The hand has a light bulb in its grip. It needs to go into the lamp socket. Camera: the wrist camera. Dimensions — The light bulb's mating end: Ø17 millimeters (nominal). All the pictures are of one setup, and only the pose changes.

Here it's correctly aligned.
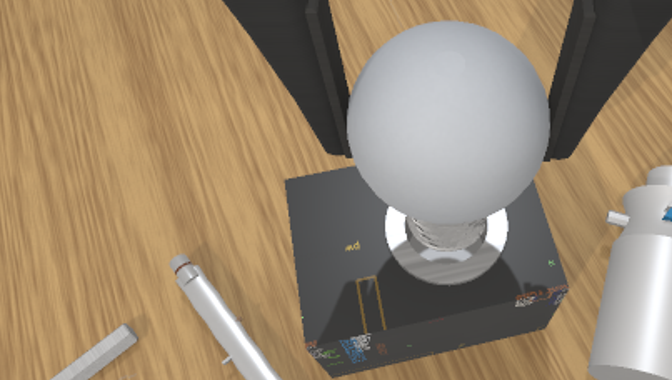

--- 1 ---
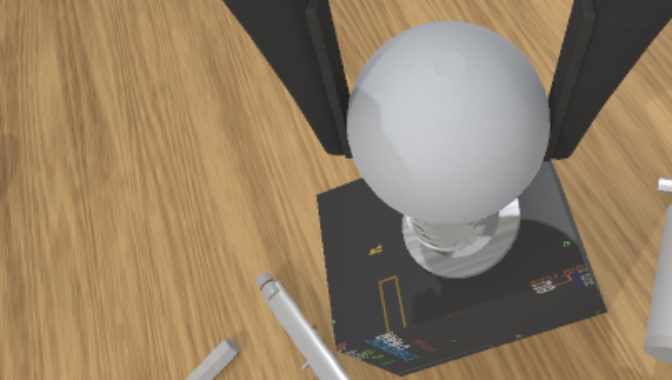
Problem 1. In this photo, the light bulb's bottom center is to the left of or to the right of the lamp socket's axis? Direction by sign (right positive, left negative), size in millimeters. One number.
-1

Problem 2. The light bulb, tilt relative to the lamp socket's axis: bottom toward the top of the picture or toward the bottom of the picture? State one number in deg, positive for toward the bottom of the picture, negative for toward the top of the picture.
0

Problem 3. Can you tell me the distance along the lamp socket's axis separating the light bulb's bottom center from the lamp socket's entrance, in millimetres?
5 mm

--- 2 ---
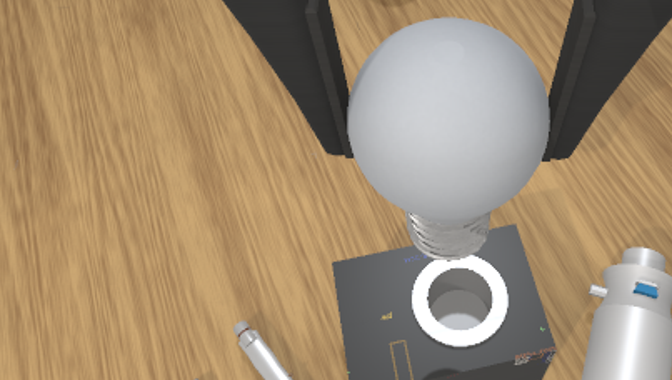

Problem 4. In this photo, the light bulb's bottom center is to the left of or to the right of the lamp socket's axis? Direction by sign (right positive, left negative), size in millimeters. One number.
-3

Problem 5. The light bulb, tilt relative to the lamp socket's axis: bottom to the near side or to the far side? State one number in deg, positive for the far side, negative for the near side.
0

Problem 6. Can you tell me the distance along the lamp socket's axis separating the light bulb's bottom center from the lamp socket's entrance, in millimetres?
50 mm

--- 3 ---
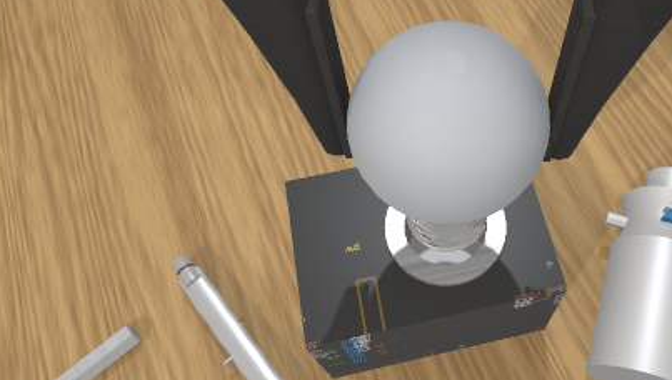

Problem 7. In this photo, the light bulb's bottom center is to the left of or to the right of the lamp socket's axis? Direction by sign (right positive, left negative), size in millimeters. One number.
0

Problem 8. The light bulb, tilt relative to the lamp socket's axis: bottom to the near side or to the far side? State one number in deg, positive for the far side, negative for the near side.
0

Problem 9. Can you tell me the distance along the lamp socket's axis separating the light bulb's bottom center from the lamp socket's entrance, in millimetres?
6 mm

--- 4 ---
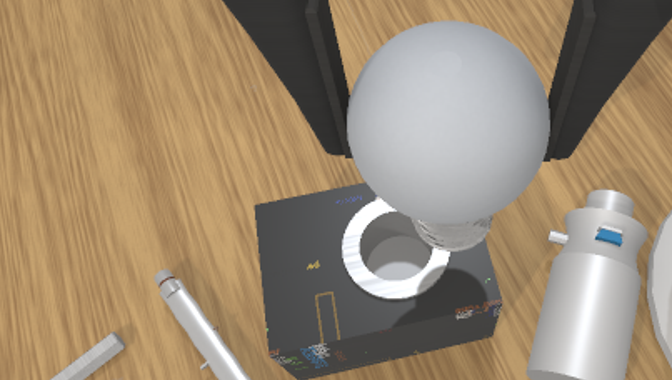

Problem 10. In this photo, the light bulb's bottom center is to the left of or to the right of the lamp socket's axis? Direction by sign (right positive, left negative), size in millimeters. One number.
+13

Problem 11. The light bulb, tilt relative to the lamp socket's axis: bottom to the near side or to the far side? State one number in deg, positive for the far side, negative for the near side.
0

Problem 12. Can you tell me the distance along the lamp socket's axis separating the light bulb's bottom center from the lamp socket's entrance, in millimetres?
24 mm
